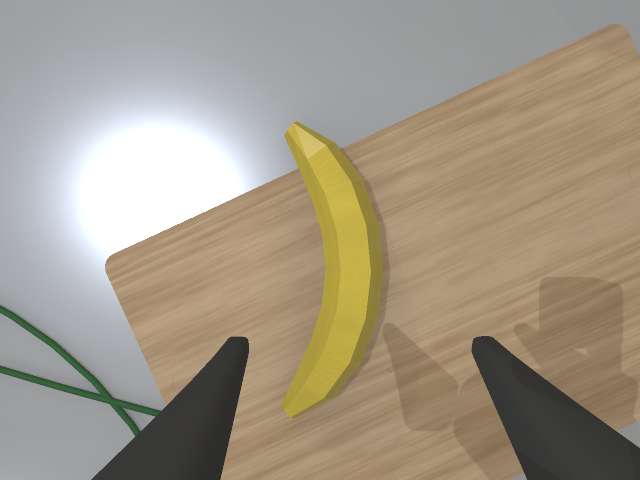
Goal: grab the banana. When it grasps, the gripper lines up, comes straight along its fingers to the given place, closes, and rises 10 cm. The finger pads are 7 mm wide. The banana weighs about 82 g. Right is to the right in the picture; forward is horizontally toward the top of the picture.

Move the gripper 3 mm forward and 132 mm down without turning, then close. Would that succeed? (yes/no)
yes

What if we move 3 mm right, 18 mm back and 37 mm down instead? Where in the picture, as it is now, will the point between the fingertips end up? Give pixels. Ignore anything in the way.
(360, 373)

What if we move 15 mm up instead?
(364, 358)

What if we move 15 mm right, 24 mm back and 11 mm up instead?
(420, 446)

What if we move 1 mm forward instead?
(361, 343)
